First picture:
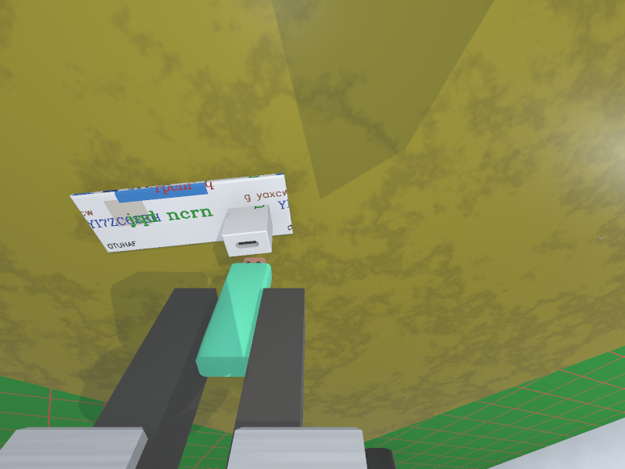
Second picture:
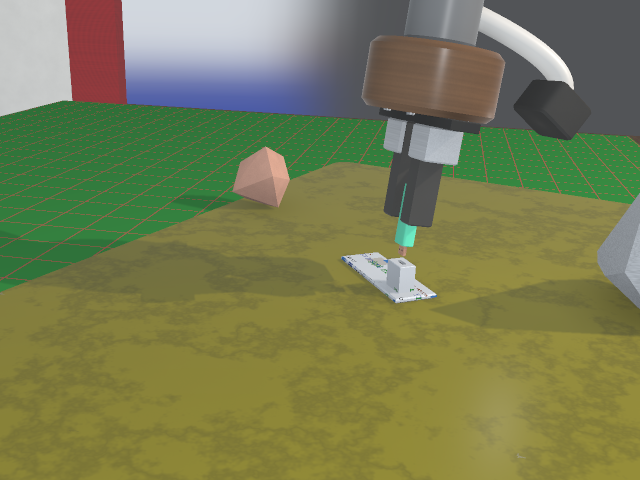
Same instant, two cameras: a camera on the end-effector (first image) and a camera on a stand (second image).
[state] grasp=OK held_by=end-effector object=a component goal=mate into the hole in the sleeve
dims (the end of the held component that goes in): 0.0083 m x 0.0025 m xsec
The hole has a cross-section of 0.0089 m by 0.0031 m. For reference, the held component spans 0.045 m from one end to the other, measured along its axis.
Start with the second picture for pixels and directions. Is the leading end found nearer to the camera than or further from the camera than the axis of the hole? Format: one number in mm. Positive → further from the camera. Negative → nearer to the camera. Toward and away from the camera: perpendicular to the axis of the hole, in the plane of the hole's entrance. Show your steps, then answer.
The second picture: leading end at (401, 254), hole at (401, 262)
The first picture: leading end at (255, 259), hole at (247, 244)
Let g be the gap along the axis, d the offset away from the second picture's camera, and s the offset to the right in the second picture
s ≈ -0.4 mm
In the second picture it looks 4.9 mm out along the axis: 0.94 g + 0.34 d = 4.9
In the first picture it looks 3.7 mm across the axis (right is positive): -0.98 d + 0.22 s = 3.7
Solving: g = 6.6 mm, d = -3.9 mm
So: -3.9

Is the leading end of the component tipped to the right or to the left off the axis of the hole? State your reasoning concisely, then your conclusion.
Leading end at (401, 254)
10 mm back along its center line: (404, 239)
If it were straight, that would be at (402, 240)
The difference has a component of 1.6 px to the right
At about 1.56 px/mm, that's 1.6 / 1.56 = 1.0 mm
Its tail end leans asin(1.0 / 10) = 6° that way, so its leading end points to the left
So: left

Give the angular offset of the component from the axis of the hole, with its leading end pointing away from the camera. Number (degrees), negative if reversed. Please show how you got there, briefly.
If it were straight, the component would be seen about 70° from end-on
It's seen about 78° from end-on
Its tail end leans 78 - 70 = 8° further from the camera, so its leading end points nearer to the camera
So: -8
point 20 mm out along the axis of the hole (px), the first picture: (241, 283)
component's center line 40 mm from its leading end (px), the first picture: (230, 348)
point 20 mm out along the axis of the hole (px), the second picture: (403, 233)
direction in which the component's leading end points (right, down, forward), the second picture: [-0.15, 0.97, 0.20]
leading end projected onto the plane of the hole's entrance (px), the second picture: (401, 264)
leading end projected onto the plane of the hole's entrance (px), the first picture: (256, 248)
